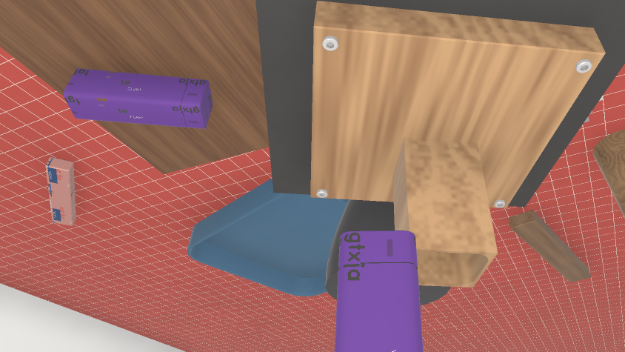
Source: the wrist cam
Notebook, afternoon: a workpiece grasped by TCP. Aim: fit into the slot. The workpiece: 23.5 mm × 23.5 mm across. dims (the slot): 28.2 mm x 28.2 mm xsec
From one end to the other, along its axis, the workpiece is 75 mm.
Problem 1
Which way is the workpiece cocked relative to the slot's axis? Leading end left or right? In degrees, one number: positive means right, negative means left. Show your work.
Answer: Leading end at x=377, y=247
30 mm back along its center line: x=378, y=345
If it were straight, that would be at x=378, y=346
The difference has a component of 0.2 px right
At about 3.54 px/mm, that's 0.2 / 3.54 = 0.1 mm
Its tail end leans asin(0.1 / 30) = 0° that way
Final answer: 0
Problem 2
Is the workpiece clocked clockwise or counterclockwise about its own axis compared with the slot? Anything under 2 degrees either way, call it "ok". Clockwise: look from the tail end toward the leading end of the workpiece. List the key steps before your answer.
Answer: Across its leading end, its midline runs from x=341, y=248 to x=414, y=247
Matched to the slot, that would run from x=341, y=246 to x=413, y=249
So it's rolled about 7° counterclockwise
Final answer: counterclockwise
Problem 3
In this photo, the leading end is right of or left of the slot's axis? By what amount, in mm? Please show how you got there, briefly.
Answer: Leading end at x=377, y=247, slot at x=444, y=269
Gap along the axis ≈ 3.0 mm
Pushed straight in, it lands at x=377, y=239
Its miss has a component of 64.4 px left
Scale that way ≈ 2.89 px/mm
Offset = 64.4 / 2.89 = 22.3 mm
Final answer: left, 22.3 mm
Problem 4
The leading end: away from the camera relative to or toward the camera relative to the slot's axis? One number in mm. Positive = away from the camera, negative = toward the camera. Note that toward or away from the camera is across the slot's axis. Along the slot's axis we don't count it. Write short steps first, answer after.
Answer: Leading end at x=377, y=247, slot at x=444, y=269
Gap along the axis ≈ 3.0 mm
Pushed straight in, it lands at x=377, y=239
Its miss has a component of 33.2 px toward the camera
Scale that way ≈ 1.27 px/mm
Offset = 33.2 / 1.27 = 26.1 mm
Final answer: -26.1
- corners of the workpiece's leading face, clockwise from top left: x=338, y=230, x=416, y=229, x=412, y=263, x=343, y=264
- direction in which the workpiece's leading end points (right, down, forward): [-0.01, -0.77, 0.64]
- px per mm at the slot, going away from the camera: 1.1
